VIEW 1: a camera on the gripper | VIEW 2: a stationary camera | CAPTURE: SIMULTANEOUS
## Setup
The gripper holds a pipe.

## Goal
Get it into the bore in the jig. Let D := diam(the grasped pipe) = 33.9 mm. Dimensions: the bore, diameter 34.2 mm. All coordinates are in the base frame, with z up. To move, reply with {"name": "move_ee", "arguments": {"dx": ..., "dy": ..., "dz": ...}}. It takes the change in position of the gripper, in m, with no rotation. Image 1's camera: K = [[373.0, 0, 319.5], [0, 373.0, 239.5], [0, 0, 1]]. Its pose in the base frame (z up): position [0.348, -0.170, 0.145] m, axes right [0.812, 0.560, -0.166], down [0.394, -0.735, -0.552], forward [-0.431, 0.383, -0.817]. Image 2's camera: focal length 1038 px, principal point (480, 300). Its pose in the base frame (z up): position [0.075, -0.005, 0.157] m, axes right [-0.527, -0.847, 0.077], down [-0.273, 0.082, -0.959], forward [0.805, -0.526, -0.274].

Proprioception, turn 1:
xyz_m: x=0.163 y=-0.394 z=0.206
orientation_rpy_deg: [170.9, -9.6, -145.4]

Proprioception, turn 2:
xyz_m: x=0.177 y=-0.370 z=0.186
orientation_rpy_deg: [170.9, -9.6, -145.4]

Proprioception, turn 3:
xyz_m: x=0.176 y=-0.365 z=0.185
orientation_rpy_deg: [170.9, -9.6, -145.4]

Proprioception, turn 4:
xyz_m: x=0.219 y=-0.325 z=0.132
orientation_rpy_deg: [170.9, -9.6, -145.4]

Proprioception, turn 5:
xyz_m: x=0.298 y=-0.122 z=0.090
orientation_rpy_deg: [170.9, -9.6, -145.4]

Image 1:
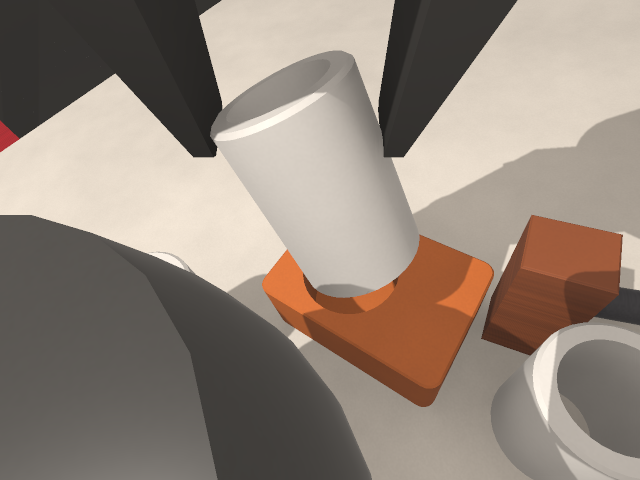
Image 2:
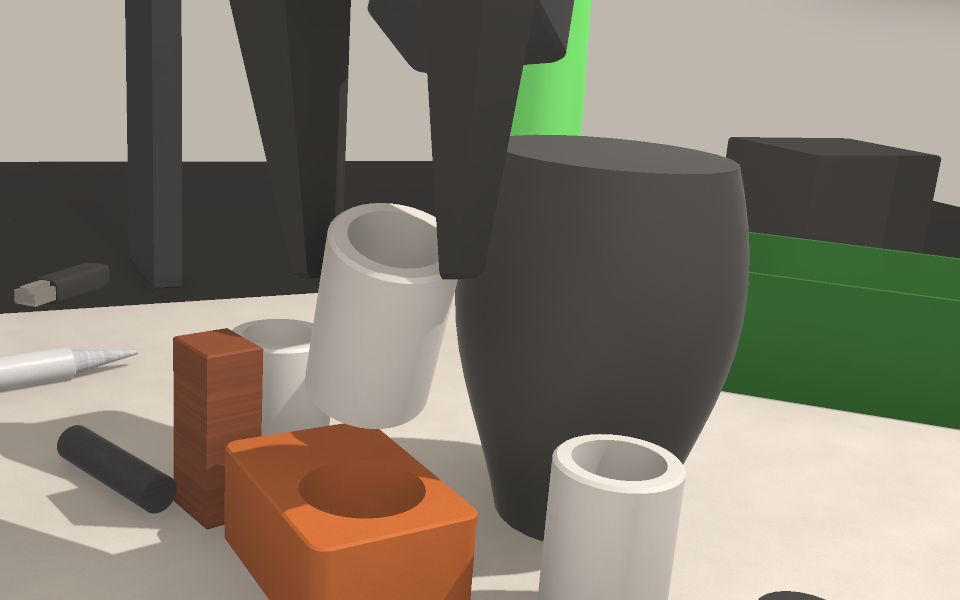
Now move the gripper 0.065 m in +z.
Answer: {"name": "move_ee", "arguments": {"dx": 0.000, "dy": 0.000, "dz": 0.065}}
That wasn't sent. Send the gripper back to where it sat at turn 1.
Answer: {"name": "move_ee", "arguments": {"dx": -0.135, "dy": -0.272, "dz": 0.116}}
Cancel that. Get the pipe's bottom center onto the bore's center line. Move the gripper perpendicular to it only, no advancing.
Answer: {"name": "move_ee", "arguments": {"dx": -0.009, "dy": 0.004, "dz": 0.000}}
